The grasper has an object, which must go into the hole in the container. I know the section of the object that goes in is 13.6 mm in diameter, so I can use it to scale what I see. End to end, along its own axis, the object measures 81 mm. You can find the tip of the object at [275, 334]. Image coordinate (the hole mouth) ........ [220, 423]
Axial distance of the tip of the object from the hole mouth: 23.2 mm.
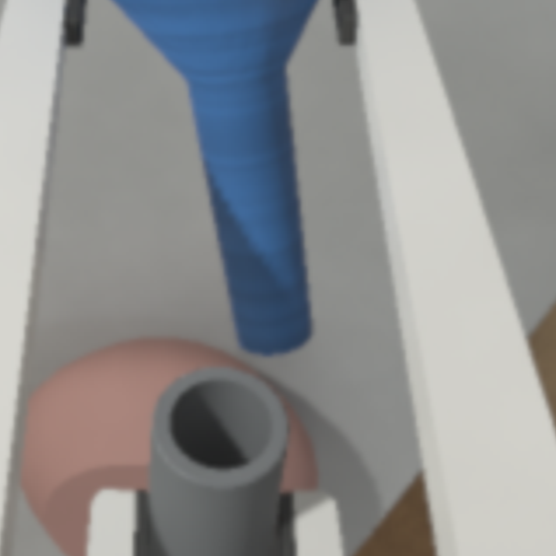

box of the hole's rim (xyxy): [169, 379, 272, 469]
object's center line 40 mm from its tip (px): [236, 71]
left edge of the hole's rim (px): [169, 415]
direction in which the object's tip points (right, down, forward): [0.14, 0.95, 0.27]
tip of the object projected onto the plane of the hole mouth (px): [261, 430]
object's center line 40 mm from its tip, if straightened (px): [302, 130]

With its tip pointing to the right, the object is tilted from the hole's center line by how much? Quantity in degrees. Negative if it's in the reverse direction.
13.8

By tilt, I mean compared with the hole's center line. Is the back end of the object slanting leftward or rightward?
It slants leftward.

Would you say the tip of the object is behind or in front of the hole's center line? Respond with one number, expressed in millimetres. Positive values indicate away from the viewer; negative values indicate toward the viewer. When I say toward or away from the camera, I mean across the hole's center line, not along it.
-0.3

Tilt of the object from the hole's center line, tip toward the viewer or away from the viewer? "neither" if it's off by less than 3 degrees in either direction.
toward
